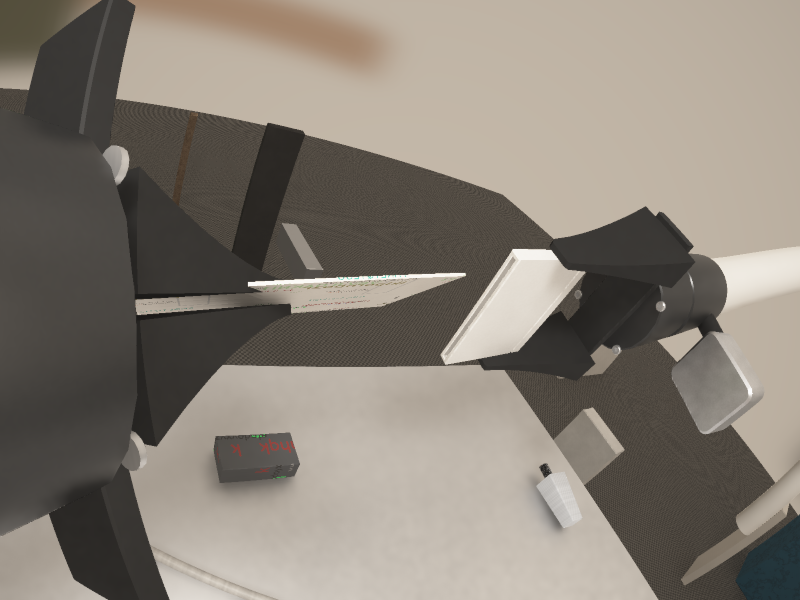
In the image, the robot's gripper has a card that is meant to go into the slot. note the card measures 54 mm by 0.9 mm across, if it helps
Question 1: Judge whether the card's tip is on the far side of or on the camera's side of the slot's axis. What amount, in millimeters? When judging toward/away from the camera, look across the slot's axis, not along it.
Far side, 3 mm
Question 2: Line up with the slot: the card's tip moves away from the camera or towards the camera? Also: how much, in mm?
Towards, 3 mm
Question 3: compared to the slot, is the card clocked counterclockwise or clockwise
clockwise
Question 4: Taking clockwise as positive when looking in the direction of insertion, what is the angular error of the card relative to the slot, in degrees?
31°
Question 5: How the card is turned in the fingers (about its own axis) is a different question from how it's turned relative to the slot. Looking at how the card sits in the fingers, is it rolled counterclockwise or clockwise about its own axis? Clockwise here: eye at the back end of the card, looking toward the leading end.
Counterclockwise
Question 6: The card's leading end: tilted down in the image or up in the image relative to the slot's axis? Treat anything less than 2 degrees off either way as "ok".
ok
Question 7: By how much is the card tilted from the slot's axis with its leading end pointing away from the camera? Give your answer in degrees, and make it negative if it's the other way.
0
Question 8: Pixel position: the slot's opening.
(474, 313)
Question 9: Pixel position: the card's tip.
(416, 292)
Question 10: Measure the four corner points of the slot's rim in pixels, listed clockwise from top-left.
(511, 257), (513, 261), (445, 358), (443, 354)
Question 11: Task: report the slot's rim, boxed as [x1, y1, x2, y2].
[443, 257, 513, 358]
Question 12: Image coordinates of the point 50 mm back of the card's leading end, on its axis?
(263, 302)
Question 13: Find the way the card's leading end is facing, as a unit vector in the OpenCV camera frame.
[0.88, -0.06, 0.48]
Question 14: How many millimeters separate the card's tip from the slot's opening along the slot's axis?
21 mm
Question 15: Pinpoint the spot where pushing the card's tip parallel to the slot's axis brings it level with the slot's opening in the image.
(468, 289)
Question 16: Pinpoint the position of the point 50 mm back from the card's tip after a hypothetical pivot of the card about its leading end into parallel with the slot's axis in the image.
(263, 301)
